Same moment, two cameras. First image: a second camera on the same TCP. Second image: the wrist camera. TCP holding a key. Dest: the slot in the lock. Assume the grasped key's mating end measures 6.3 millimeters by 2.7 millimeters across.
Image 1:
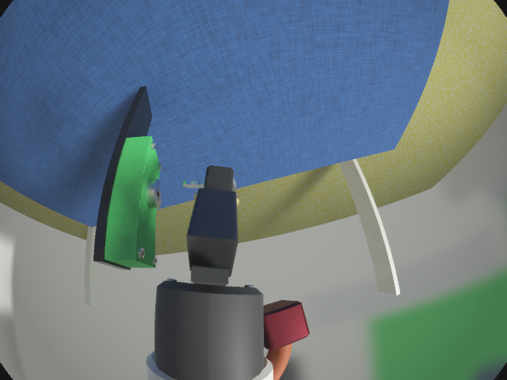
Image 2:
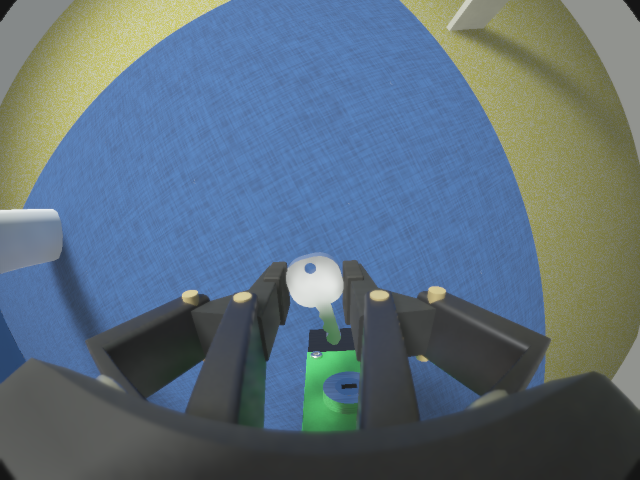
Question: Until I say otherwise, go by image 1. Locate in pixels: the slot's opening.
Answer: (158, 193)

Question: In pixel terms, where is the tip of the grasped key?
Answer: (183, 184)

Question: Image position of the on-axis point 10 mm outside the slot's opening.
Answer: (170, 193)

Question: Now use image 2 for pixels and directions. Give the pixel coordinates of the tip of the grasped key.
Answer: (335, 342)

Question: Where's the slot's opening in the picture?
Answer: (349, 386)

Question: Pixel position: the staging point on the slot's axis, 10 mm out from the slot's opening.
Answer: (349, 368)

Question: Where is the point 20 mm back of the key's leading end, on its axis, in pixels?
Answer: (322, 303)

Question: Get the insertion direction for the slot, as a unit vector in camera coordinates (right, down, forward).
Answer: [0.03, 1.00, 0.09]

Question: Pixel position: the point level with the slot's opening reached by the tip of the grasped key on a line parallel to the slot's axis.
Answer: (335, 381)

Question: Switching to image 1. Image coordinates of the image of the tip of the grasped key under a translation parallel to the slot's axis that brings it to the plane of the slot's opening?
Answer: (156, 185)

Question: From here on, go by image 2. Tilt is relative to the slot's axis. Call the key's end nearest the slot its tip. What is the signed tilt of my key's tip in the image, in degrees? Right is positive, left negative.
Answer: 13°

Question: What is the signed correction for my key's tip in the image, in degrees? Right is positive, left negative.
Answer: -13°

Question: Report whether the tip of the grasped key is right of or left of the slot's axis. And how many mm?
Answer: 6 mm left

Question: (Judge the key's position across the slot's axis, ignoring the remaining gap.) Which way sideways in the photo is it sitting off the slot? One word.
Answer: left

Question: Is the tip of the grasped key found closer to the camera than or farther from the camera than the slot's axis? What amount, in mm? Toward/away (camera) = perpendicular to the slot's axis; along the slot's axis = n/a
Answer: 4 mm farther

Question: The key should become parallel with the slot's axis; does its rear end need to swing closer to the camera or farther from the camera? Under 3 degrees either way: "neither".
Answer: Farther

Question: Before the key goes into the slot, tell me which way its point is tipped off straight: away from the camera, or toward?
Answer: Away

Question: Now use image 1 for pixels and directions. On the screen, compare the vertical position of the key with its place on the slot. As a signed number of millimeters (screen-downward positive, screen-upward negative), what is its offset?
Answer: -7 mm

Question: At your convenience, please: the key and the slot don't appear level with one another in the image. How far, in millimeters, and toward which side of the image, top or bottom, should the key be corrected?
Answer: Toward the bottom, 7 mm

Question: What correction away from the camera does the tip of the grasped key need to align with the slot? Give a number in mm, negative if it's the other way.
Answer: 3

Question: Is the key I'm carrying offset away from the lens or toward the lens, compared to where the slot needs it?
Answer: It's offset toward the lens.
